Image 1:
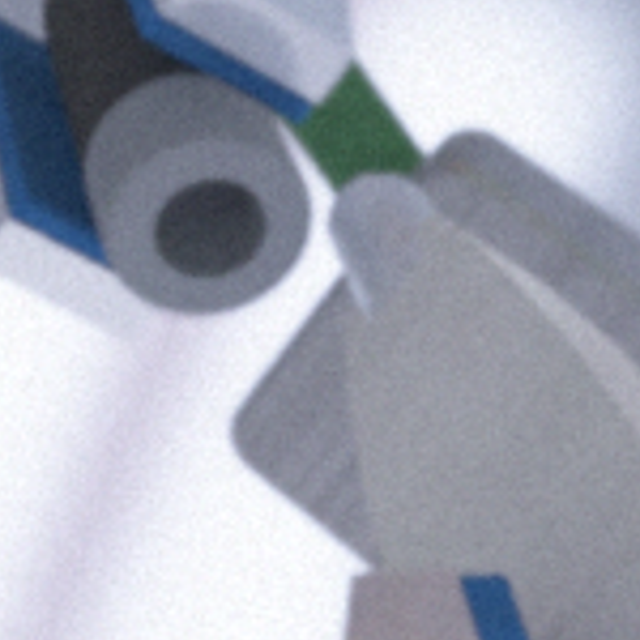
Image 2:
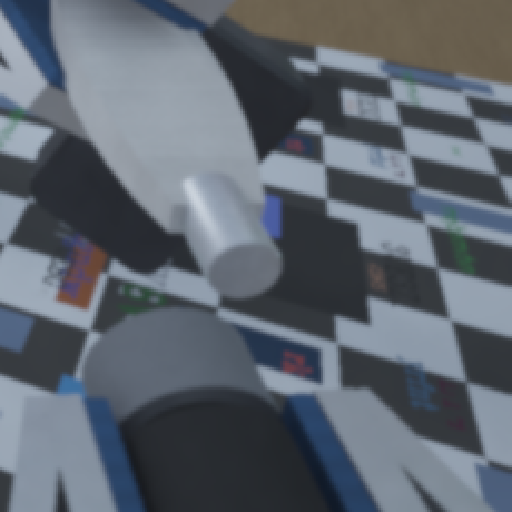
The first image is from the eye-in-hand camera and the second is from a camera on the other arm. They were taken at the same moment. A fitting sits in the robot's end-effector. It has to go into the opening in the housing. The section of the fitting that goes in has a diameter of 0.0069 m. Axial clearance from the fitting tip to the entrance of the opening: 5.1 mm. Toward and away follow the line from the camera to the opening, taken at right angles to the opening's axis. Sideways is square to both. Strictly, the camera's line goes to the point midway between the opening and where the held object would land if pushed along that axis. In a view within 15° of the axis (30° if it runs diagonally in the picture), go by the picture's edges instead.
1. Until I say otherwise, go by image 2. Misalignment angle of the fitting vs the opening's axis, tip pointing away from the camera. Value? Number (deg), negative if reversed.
-3

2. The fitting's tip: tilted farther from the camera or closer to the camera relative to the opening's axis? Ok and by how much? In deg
3 degrees closer

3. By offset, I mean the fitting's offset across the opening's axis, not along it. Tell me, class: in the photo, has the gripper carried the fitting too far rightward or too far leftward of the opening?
It has carried it too far rightward.

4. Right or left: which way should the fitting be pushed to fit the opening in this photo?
It should be pushed to the left.

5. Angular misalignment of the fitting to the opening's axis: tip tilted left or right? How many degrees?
0 degrees

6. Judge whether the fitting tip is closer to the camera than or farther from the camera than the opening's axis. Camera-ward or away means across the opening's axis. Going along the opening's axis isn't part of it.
closer
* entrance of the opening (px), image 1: (210, 229)
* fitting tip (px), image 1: (375, 218)
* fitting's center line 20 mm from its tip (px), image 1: (470, 389)
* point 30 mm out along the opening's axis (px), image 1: (322, 521)
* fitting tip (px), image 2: (244, 271)
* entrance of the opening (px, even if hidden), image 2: (161, 363)
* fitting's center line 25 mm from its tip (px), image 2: (167, 127)
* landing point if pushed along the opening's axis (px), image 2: (266, 311)
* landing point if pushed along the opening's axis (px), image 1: (354, 179)
